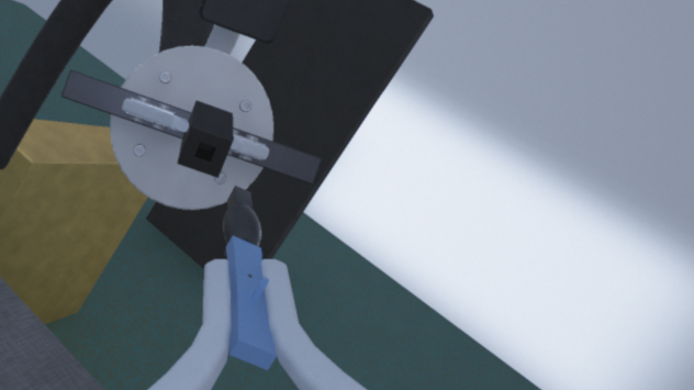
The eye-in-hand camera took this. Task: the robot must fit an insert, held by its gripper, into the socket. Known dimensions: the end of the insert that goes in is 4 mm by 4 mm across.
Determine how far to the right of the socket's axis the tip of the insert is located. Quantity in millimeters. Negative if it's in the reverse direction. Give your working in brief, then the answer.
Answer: Tip at [238, 195], socket at [205, 152]
Gap along the axis ≈ 16.6 mm
Pushed straight in, it lands at [237, 166]
Its miss has a component of 33.0 px right
Scale that way ≈ 3.87 px/mm
Offset = 33.0 / 3.87 = 8.5 mm
Answer: 8.5
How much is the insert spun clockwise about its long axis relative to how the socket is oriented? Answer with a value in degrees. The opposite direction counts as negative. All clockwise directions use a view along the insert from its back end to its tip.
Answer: 6
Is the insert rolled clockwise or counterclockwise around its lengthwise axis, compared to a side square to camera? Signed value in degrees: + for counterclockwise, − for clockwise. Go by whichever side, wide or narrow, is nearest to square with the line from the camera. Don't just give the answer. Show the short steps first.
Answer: Across its tip, its midline runs from [231, 192] to [246, 198]
Square to the camera, that would run from [230, 196] to [247, 194]
So it's rolled about 32° clockwise
Answer: -32
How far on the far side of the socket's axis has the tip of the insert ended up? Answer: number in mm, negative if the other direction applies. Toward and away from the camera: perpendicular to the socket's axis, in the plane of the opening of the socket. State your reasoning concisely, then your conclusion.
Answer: Tip at [238, 195], socket at [205, 152]
Gap along the axis ≈ 16.6 mm
Pushed straight in, it lands at [237, 166]
Its miss has a component of 13.4 px to the far side
Scale that way ≈ 3.58 px/mm
Offset = 13.4 / 3.58 = 3.7 mm
Answer: 3.7
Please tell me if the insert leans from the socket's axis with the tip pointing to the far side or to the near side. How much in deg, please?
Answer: Far side, 1°
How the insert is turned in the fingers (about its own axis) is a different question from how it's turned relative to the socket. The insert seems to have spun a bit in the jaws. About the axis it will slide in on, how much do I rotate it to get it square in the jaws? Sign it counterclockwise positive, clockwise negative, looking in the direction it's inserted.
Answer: 26°
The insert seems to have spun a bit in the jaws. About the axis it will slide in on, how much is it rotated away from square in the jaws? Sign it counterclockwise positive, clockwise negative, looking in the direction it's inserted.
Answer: -26°
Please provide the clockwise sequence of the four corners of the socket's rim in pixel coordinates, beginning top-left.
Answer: [199, 142], [216, 147], [210, 162], [194, 157]
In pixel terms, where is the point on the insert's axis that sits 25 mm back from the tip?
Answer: [244, 252]
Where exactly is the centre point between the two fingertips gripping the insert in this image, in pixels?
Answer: [245, 265]
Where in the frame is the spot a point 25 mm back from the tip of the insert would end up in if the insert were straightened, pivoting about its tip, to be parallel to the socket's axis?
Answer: [241, 253]
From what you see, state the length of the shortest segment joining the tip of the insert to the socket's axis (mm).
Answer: 9.3 mm
